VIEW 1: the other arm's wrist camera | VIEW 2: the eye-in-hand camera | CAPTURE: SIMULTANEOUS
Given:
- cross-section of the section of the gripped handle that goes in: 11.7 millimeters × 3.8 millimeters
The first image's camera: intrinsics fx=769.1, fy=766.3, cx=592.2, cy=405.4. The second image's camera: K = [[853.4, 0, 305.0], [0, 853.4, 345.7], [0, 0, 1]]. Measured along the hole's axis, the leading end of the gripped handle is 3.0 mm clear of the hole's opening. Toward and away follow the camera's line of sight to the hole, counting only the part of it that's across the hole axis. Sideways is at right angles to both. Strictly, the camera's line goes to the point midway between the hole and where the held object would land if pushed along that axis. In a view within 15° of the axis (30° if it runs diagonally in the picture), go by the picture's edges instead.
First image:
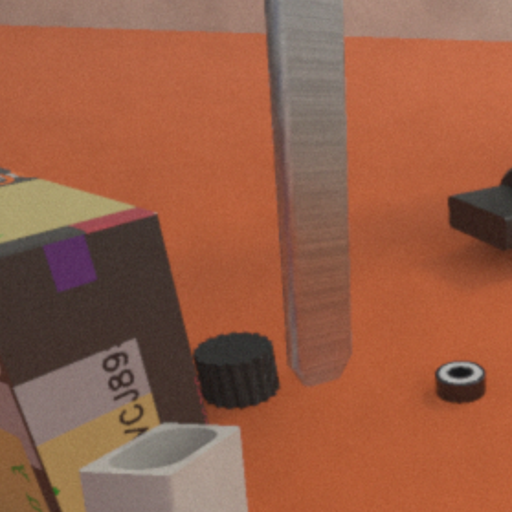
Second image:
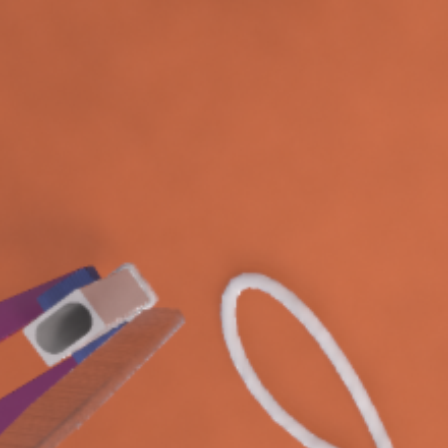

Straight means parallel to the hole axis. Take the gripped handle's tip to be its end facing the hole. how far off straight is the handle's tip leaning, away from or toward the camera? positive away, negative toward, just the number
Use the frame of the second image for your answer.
-8.2°
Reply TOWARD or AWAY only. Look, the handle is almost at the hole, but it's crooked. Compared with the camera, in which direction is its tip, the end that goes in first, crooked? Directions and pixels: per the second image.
TOWARD
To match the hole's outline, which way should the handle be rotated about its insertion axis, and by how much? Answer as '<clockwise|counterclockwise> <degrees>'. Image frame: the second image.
counterclockwise 37.2
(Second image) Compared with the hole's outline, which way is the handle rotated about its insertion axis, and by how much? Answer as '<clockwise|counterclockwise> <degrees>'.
clockwise 37.2
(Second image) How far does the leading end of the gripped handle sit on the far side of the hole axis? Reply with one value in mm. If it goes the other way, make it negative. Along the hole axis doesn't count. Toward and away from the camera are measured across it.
-28.1
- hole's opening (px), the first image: (166, 447)
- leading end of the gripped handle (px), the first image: (321, 380)
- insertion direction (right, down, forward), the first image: [-0.04, 0.96, 0.29]
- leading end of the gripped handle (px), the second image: (168, 312)
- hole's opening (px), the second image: (63, 328)
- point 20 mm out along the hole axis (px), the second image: (28, 346)
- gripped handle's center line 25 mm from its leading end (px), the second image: (127, 349)
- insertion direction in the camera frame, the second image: [0.14, -0.23, 0.96]
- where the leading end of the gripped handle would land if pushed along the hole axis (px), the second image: (172, 309)
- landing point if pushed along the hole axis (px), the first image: (322, 397)
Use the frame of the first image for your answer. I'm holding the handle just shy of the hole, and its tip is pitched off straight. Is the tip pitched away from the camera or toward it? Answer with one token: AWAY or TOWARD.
AWAY
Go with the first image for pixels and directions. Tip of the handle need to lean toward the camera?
Yes
